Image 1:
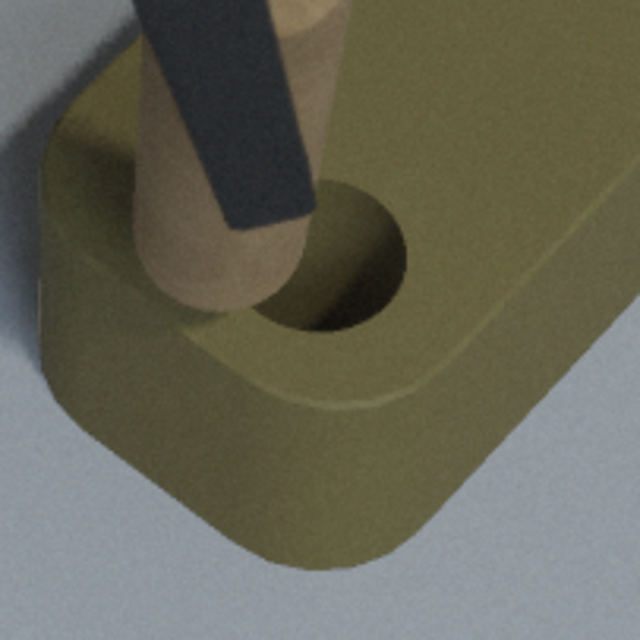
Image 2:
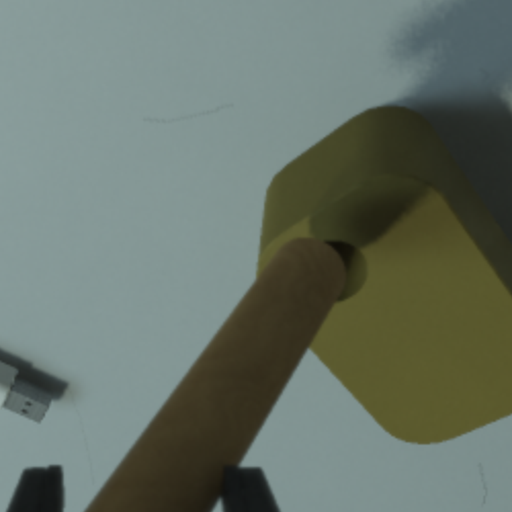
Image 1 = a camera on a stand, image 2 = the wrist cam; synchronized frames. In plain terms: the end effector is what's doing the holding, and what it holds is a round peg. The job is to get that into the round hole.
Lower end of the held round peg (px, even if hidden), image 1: (219, 229)
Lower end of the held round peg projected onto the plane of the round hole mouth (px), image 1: (213, 317)
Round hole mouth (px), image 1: (316, 254)
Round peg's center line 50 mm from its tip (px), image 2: (197, 439)
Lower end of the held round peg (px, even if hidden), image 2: (309, 270)
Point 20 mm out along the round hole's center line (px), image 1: (330, 124)
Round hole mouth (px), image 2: (329, 272)
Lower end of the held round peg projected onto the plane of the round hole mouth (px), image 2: (311, 229)
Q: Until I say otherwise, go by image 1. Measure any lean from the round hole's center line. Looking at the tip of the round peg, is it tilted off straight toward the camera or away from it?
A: Away
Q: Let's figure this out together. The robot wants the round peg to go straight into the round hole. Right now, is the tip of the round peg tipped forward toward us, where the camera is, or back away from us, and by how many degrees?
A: Back away from us, 18 degrees.
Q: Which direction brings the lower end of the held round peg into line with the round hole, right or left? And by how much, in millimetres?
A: Right, 8.0 mm
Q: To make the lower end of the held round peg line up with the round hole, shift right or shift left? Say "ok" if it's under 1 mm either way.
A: Right
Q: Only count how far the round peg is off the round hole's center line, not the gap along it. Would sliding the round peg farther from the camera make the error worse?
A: No
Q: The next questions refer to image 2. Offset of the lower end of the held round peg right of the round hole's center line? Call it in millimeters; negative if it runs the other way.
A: -3.7
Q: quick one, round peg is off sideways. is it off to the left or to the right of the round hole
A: to the left
